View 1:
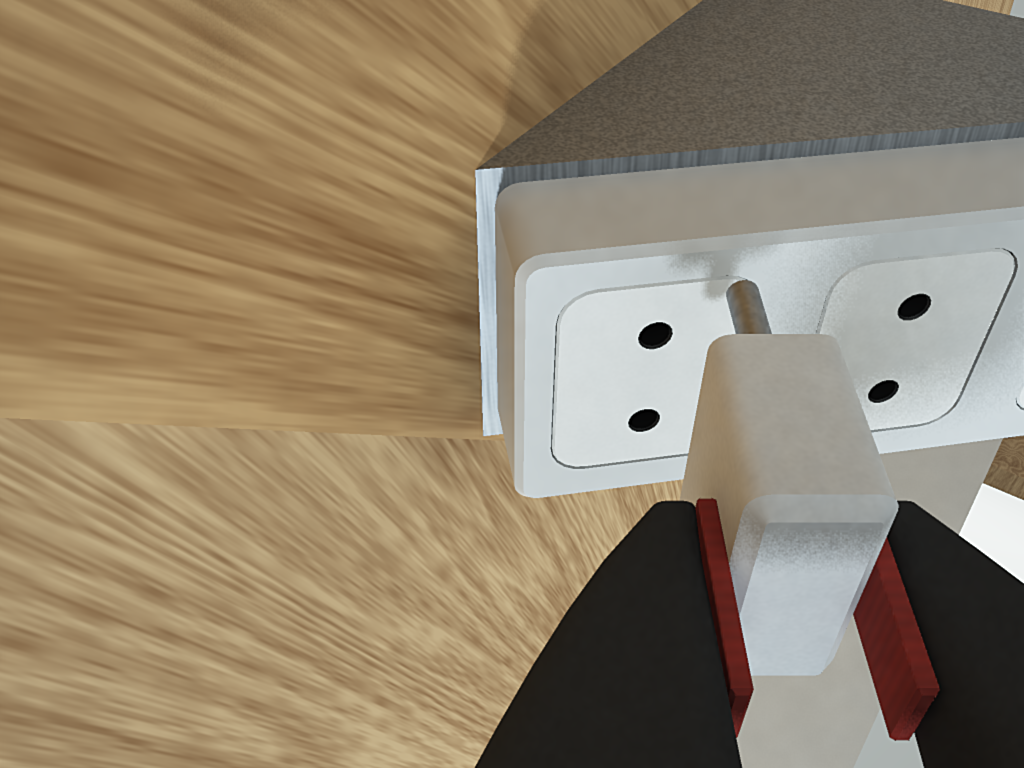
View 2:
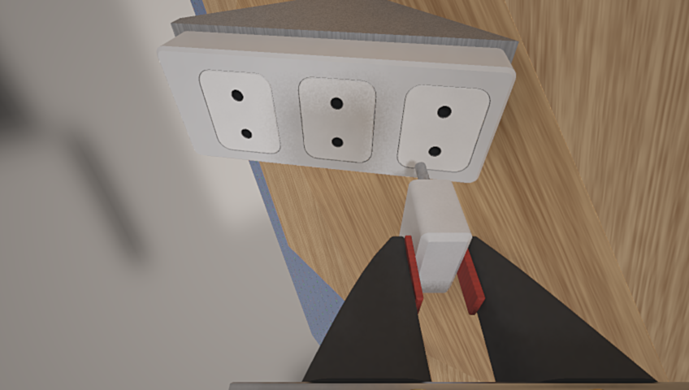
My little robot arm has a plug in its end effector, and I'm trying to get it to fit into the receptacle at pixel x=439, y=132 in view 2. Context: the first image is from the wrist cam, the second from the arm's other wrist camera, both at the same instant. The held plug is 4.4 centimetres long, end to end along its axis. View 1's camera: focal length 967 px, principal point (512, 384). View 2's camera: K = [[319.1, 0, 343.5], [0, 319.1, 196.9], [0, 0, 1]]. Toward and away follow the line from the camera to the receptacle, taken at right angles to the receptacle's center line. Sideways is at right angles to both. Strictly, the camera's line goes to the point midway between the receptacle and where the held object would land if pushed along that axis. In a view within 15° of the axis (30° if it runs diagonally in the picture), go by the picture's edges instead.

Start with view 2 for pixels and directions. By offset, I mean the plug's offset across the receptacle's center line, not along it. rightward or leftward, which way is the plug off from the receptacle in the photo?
leftward
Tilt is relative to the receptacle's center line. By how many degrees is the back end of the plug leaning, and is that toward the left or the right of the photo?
9.3°, toward the right.
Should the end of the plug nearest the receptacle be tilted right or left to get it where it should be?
right
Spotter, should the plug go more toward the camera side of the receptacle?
Yes
